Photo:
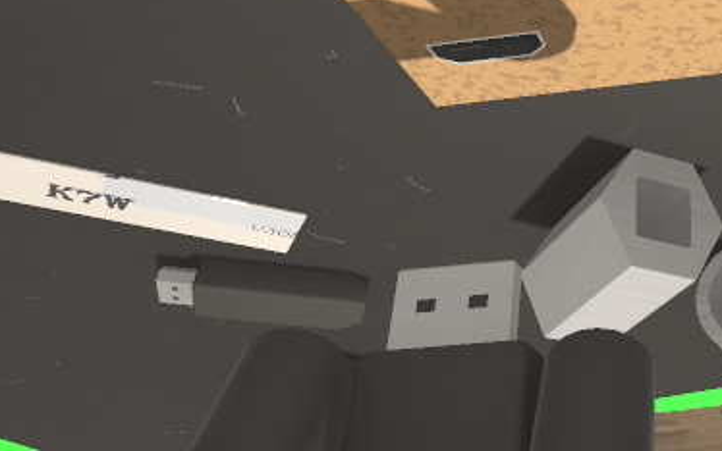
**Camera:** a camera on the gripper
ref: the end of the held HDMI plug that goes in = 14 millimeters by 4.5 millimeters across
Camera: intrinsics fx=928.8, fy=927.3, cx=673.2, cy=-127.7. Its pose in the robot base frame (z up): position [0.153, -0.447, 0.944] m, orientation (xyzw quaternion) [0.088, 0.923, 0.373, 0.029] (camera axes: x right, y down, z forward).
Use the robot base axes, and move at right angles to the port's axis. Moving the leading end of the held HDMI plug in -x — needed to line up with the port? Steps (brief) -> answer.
Move right ≈ 0.1 mm, along [-0.93, 0.38, -0.04]
Move away from the camera ≈ -3.0 mm, along [0.38, 0.92, -0.10]
x: 0.1 × -0.93 + -3.0 × 0.38 = -1.2 mm
So: yes
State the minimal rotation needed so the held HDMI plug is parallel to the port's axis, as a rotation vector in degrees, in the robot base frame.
[0, 0, 0]
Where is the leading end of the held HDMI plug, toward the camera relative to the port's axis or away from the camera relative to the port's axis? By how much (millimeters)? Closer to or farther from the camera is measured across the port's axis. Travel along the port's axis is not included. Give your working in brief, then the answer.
Tip at (463, 270), port at (488, 49)
Gap along the axis ≈ 27.6 mm
Pushed straight in, it lands at (486, 59)
Its miss has a component of 10.9 px away from the camera
Scale that way ≈ 3.66 px/mm
Offset = 10.9 / 3.66 = 3.0 mm
So: away, 3.0 mm
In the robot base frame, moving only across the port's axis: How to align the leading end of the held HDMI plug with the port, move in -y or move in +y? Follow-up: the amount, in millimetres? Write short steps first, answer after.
Move right ≈ 0.1 mm, along [-0.93, 0.38, -0.04]
Move away from the camera ≈ -3.0 mm, along [0.38, 0.92, -0.10]
y: 0.1 × 0.38 + -3.0 × 0.92 = -2.7 mm
So: -y, 2.7 mm
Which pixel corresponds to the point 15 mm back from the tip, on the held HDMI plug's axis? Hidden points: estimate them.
(447, 416)
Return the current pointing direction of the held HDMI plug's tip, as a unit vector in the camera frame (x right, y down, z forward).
[-0.03, -0.76, 0.65]
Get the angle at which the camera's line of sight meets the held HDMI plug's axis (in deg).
73 deg
